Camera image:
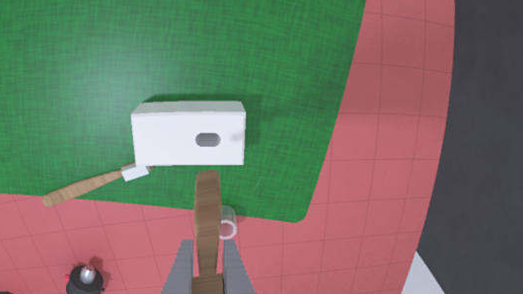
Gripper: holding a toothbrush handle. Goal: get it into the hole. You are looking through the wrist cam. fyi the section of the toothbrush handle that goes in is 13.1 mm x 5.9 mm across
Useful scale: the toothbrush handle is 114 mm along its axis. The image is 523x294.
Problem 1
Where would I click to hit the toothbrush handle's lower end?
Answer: [207, 173]
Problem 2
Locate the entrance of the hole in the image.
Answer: [207, 139]
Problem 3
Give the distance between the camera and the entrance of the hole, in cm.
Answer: 23.2 cm
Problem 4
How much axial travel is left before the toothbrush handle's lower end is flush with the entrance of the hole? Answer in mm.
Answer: 46 mm
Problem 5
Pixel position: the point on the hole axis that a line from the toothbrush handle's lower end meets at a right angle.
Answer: [207, 165]
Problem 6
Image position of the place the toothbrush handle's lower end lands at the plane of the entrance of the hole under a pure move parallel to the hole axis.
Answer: [207, 146]
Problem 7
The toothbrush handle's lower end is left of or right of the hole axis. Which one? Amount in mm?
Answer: 0 mm
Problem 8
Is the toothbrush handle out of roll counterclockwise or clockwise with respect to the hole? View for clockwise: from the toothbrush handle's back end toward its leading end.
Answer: Counterclockwise
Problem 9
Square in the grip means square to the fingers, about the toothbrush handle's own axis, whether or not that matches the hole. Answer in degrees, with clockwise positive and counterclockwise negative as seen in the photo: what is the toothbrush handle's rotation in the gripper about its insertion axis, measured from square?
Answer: -11°
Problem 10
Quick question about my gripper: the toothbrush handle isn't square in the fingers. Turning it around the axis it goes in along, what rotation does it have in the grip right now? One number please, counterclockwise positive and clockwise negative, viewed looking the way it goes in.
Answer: 11°
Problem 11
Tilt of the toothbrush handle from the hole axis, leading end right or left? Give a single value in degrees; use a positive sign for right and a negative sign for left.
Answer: 0
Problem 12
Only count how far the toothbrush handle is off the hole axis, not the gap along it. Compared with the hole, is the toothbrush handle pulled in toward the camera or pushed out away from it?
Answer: Pushed out
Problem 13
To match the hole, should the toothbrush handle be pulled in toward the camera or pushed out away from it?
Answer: Pulled in
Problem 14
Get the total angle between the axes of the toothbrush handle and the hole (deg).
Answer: 0
